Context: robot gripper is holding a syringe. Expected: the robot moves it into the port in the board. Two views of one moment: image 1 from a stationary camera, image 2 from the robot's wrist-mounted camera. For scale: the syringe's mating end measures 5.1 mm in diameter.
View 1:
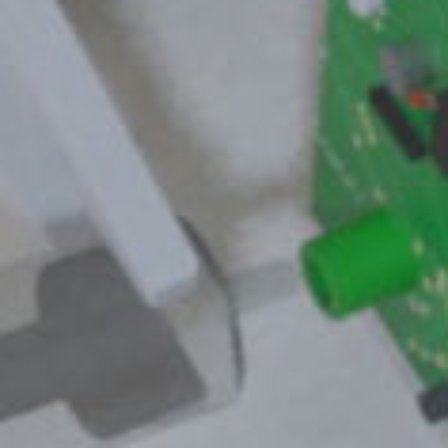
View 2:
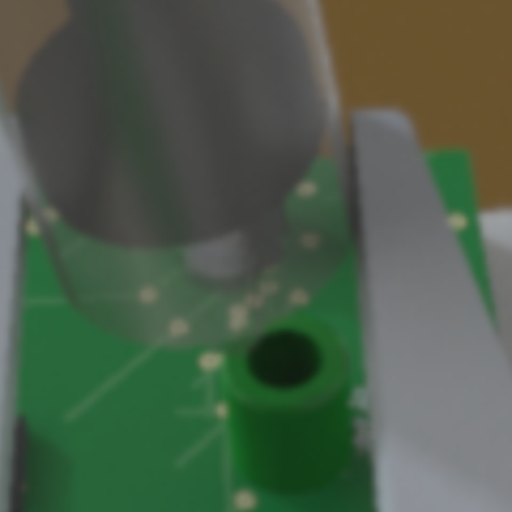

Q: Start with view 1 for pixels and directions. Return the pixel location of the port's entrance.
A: [318, 282]
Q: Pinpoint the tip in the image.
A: [293, 274]
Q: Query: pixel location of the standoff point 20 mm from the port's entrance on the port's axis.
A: [161, 351]
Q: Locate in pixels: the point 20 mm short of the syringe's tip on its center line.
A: [135, 330]
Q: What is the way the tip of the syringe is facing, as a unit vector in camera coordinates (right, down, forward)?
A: [0.84, -0.26, 0.48]
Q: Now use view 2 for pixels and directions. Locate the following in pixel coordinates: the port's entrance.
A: [284, 359]
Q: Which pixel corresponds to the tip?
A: [235, 335]
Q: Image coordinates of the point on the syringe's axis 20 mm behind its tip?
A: [182, 153]
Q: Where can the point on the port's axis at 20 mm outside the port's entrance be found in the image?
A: [270, 175]
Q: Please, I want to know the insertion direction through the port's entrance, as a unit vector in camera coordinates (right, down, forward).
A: [0.09, 0.75, 0.65]
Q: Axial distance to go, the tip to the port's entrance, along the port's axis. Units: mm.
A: 3 mm
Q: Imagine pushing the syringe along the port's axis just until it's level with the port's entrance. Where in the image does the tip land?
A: [238, 363]
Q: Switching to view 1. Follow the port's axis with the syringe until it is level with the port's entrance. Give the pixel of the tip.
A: [318, 264]
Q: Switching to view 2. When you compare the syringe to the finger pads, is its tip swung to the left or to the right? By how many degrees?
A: 11.2 degrees right
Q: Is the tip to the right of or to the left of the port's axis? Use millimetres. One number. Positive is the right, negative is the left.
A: -4
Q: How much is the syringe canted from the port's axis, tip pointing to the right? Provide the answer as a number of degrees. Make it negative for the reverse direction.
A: 6.9
